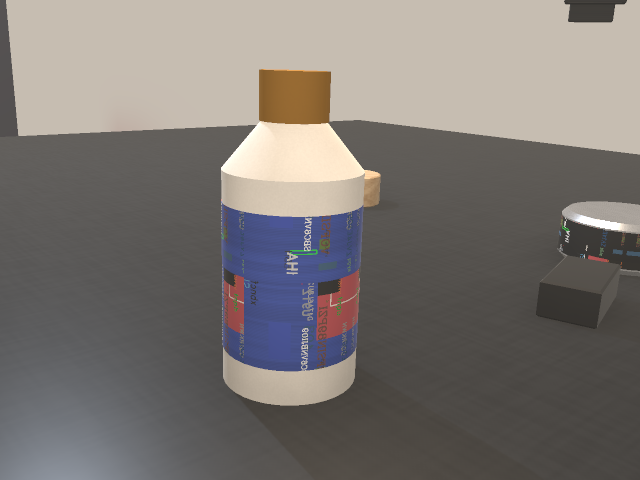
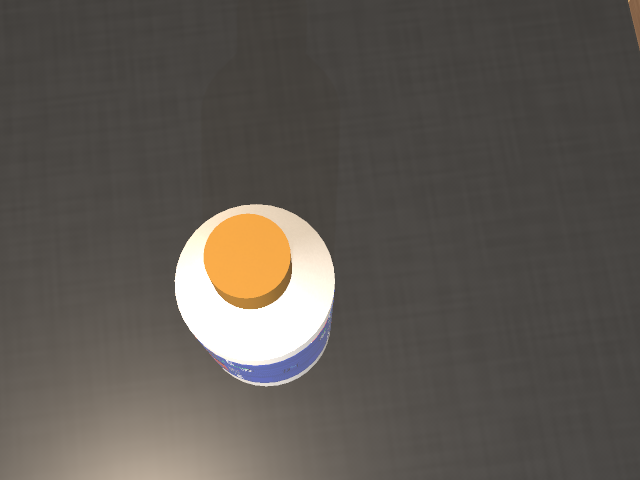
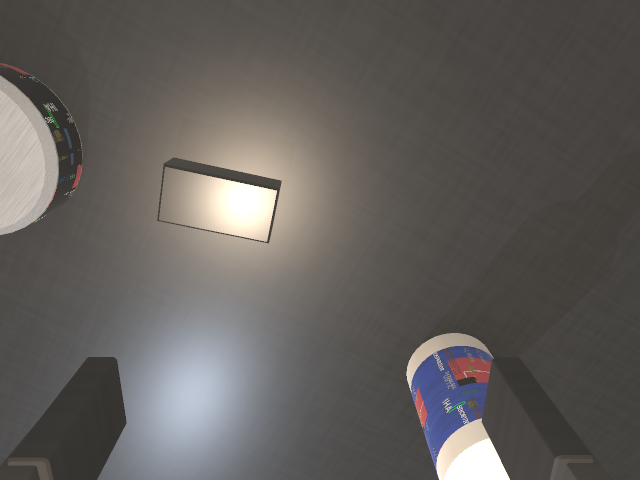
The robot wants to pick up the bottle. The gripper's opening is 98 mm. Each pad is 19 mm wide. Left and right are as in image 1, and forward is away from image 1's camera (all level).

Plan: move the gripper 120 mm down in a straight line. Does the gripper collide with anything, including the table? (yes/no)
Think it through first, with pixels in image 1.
Path of the gripper's tip: (591, 14) to (558, 266)
Height above the table: 157 mm to 37 mm
Nothing is in the way.
Answer: no
